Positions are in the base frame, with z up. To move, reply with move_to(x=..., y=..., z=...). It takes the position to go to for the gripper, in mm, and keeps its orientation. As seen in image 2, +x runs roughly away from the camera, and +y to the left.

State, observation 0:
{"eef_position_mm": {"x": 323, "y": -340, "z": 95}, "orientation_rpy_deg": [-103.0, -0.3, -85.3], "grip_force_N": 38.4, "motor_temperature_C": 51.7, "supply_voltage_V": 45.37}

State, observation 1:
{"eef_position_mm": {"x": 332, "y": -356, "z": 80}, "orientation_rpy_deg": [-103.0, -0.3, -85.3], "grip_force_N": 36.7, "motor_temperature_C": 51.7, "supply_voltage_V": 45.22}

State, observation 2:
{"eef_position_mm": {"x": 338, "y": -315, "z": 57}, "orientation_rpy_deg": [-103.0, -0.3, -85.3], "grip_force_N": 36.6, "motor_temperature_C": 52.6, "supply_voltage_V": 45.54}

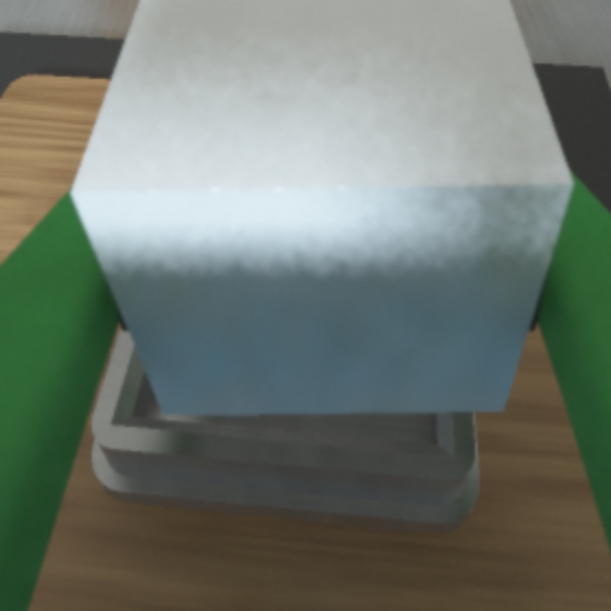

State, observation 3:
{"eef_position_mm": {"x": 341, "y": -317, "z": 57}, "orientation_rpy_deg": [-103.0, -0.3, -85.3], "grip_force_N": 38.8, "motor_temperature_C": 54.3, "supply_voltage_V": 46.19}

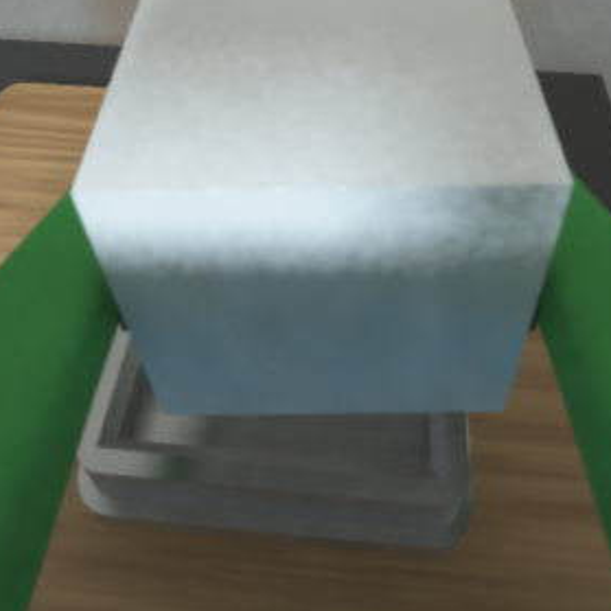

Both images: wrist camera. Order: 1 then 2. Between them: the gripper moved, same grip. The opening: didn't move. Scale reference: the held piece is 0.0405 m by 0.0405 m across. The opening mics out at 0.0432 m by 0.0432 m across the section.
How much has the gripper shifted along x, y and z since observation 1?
{"x": 9, "y": 39, "z": -23}
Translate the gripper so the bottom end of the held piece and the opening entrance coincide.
move_to(x=343, y=-310, z=42)
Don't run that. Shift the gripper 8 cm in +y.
move_to(x=341, y=-237, z=57)
